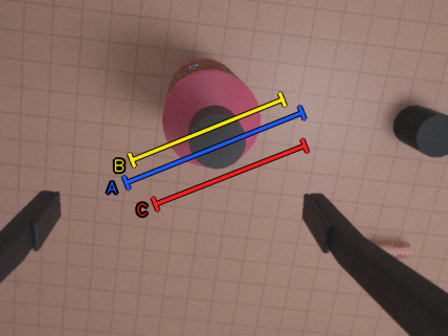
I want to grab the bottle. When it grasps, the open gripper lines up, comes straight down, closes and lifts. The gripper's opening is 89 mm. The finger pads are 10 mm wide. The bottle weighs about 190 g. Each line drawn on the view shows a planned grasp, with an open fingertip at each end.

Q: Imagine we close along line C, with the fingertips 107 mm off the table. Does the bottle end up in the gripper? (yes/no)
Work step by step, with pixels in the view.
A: Open fingertips: (155, 204) and (304, 145)
Way in: clear.
Between the pads: nothing. They close 8 mm to the side of it.
Answer: no
